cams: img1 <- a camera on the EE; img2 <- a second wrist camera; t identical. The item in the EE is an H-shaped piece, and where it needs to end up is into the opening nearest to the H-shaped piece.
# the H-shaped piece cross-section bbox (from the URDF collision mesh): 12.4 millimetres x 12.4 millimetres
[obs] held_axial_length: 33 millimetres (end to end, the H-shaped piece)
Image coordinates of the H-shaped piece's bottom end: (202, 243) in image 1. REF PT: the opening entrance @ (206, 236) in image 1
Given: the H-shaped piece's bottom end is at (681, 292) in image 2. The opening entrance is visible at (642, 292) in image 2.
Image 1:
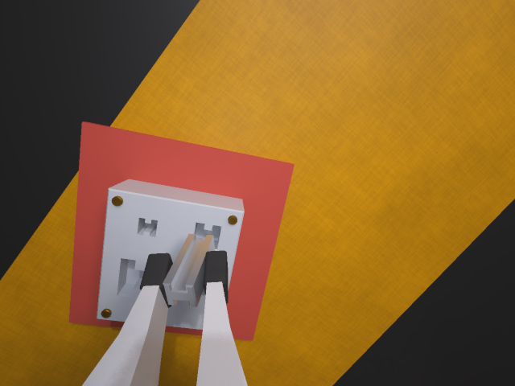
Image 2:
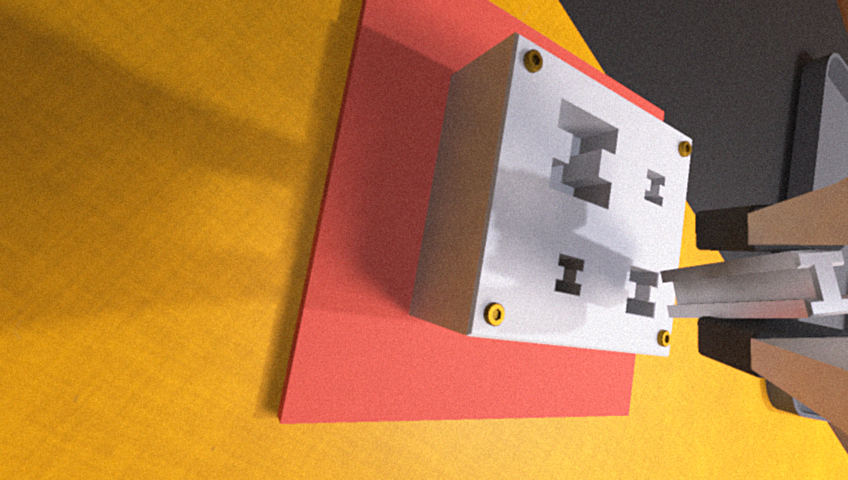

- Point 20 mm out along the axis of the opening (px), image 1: (202, 253)
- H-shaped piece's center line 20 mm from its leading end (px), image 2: (758, 286)
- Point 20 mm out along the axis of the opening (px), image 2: (722, 301)
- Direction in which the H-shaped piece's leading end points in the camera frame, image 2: [-0.22, 0.19, 0.96]
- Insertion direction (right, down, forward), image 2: [-0.49, 0.00, 0.87]
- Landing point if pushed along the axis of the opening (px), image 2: (644, 288)
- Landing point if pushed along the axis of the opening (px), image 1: (204, 235)

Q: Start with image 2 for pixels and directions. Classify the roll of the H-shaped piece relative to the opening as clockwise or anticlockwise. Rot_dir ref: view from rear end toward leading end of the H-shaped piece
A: Anticlockwise

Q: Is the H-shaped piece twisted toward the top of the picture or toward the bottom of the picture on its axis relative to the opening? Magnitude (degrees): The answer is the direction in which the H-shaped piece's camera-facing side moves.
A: 12° down

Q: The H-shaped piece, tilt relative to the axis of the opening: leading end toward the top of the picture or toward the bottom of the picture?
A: Down

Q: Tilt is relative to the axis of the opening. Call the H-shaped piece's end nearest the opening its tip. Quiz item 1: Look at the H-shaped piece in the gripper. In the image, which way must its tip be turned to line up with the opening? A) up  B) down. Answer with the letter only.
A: A

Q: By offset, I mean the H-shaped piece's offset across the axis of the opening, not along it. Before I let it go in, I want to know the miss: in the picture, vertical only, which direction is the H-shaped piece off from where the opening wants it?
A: Up

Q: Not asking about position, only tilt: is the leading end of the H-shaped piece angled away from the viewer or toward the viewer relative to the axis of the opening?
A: Away

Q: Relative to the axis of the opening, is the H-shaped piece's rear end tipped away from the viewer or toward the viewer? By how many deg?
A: 17° toward
